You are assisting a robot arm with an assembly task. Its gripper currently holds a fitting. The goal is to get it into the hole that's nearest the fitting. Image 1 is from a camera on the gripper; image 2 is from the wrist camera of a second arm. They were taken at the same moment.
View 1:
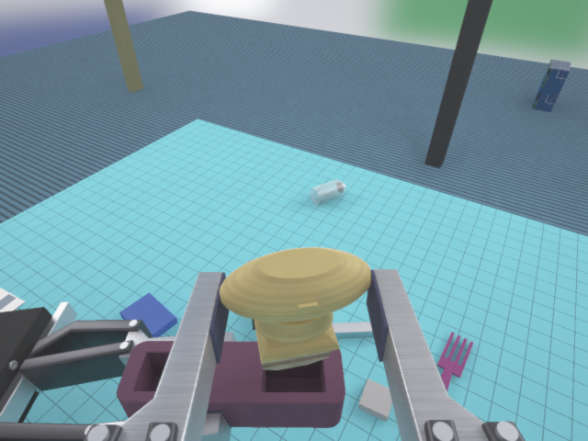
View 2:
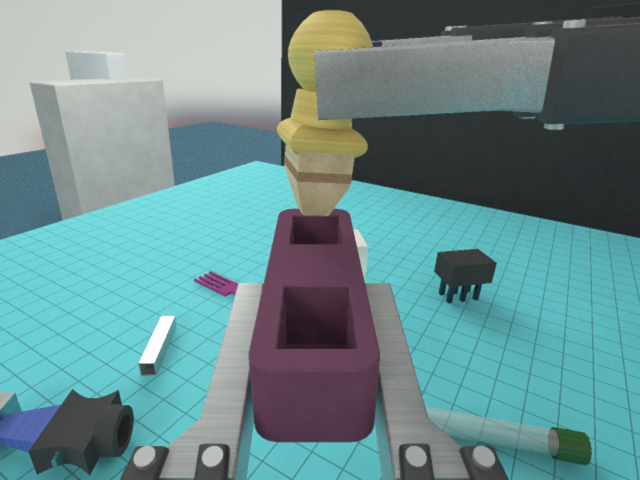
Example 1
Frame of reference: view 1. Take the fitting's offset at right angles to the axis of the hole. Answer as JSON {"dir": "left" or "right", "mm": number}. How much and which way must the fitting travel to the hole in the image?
{"dir": "right", "mm": 1.9}

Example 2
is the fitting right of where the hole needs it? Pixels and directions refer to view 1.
no

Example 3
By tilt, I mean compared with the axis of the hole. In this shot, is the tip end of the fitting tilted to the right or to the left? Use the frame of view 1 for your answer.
It's tilted to the left.

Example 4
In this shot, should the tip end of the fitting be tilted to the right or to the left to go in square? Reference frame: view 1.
It should be tilted to the right.

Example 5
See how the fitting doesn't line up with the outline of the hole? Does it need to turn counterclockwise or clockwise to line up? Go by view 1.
clockwise

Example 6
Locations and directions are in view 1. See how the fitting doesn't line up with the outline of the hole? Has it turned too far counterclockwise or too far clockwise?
counterclockwise

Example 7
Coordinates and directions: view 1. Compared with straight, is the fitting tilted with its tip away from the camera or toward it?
It's tilted with its tip away from the camera.

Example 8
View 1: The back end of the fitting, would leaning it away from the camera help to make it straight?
Yes

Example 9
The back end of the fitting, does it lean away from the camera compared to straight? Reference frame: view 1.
No

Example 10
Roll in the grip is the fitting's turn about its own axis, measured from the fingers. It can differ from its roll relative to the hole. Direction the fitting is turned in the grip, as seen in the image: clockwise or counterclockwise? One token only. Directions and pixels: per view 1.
counterclockwise

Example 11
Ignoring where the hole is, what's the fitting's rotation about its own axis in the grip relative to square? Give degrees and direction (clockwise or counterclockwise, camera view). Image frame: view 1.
12.3° counterclockwise

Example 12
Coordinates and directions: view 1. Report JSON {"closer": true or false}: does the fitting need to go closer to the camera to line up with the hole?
{"closer": true}

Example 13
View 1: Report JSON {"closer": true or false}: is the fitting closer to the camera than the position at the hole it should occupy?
{"closer": false}
